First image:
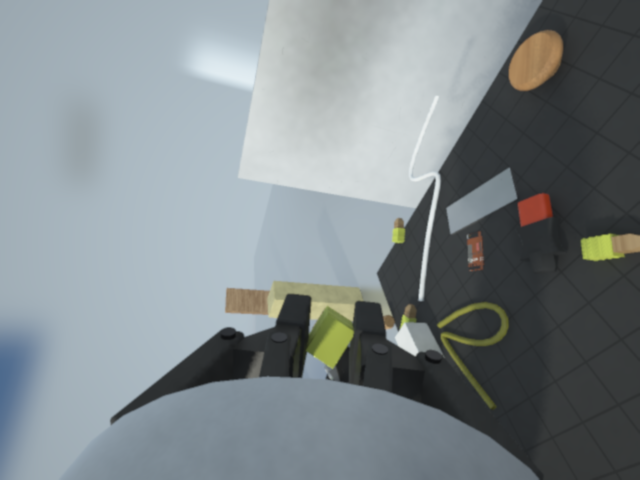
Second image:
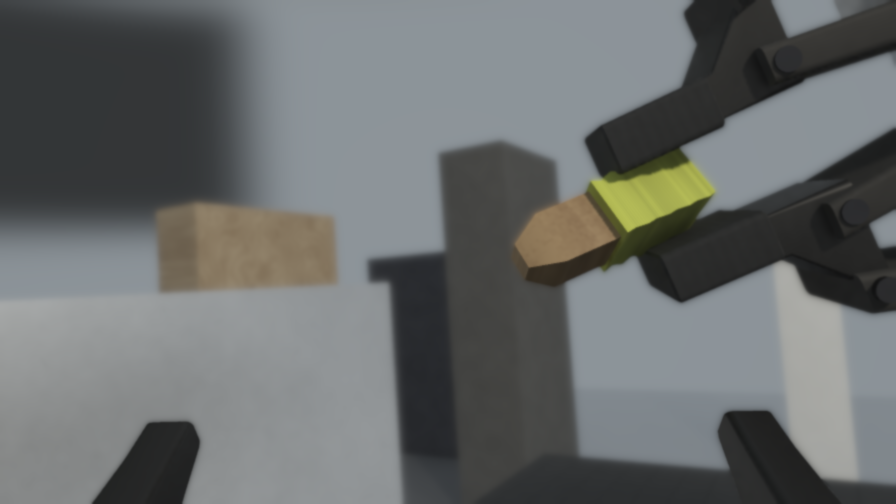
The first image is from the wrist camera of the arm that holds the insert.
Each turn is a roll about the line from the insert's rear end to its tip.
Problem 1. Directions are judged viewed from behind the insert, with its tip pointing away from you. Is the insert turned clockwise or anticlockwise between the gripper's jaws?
clockwise
